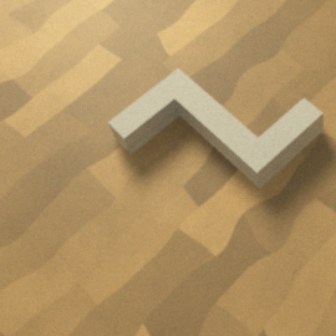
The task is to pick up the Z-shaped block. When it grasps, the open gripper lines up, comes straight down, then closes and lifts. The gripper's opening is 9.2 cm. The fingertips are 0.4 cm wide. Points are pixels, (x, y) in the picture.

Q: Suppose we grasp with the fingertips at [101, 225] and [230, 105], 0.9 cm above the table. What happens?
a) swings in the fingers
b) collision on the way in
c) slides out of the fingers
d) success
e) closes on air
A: d
